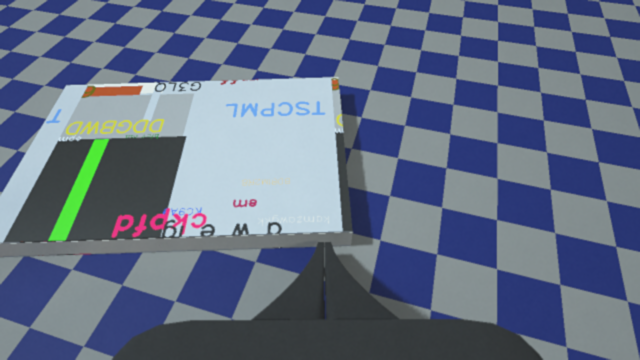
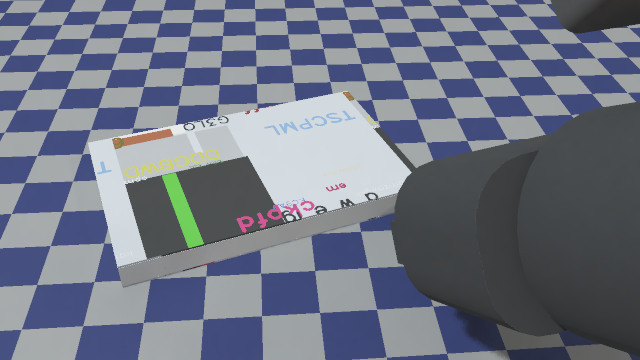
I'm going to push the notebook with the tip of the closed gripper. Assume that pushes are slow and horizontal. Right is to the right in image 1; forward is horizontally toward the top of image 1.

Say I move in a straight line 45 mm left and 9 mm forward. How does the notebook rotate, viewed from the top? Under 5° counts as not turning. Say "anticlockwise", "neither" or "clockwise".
neither
